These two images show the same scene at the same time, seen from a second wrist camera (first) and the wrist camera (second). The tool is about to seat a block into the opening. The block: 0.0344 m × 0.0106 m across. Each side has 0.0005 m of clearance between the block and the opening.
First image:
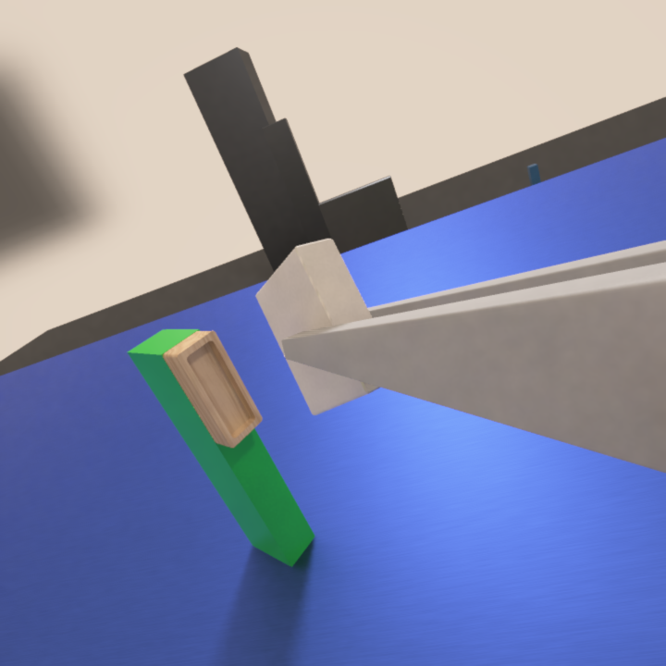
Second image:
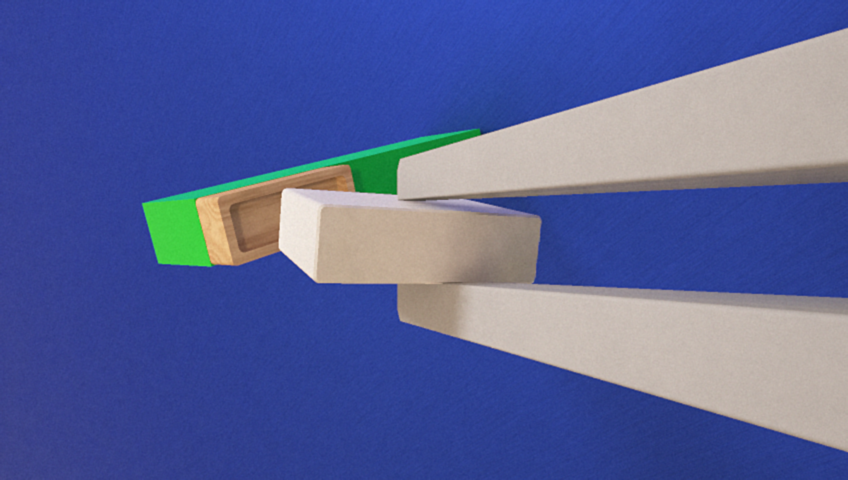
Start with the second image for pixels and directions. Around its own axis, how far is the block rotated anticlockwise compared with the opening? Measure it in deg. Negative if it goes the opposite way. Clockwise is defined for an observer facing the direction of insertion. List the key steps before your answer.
Across its leading end, its midline runs from (375,253) to (380,193)
Matched to the opening, that would run from (383,252) to (372,194)
So it's rolled about 15° clockwise
=> -15
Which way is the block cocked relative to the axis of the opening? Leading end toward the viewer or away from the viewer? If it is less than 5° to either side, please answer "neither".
Away
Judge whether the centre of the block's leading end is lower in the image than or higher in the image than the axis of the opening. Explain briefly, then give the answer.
Leading end at (378,223), opening at (296,211)
Gap along the axis ≈ 50.4 mm
Pushed straight in, it lands at (229,227)
Its miss has a component of 13.5 px toward the bottom of the picture
Scale that way ≈ 4.2 px/mm
Offset = 13.5 / 4.2 = 3.2 mm
=> Lower
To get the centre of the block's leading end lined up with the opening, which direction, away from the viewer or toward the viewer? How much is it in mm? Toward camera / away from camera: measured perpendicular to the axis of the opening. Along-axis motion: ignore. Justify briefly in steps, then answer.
The second image: leading end at (378,223), opening at (296,211)
The first image: leading end at (299,347), opening at (223,390)
Let g be the gap along the axis, d the offset away from the second image's camera, and s the offset downward in the second image
s ≈ 3.2 mm
In the second image it looks 14.0 mm out along the axis: 0.58 g + 0.82 d - 0.01 s = 14.0
In the first image it looks -13.8 mm across the axis (down is positive): 0.84 d + 0.54 s = -13.8
Solving: g = 50.3 mm, d = -18.5 mm
=> Away, 18.5 mm
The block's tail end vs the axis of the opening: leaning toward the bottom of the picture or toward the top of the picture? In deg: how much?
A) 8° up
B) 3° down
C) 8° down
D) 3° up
C
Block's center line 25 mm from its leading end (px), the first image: (348,312)
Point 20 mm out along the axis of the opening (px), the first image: (257,396)
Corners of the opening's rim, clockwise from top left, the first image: (185,358), (212,338), (256,418), (233,439)
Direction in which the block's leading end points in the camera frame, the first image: [-0.48, 0.33, 0.81]
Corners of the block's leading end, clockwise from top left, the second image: (281,187), (468,199), (462,255), (278,251)
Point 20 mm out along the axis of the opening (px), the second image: (347,208)
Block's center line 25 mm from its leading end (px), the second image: (435,247)
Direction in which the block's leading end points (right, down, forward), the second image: [-0.38, -0.15, 0.91]
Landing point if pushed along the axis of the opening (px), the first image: (199,344)
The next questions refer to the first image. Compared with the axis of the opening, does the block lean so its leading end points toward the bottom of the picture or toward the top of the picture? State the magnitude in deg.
Down, 17°
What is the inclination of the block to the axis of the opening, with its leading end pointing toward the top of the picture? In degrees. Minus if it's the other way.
-17
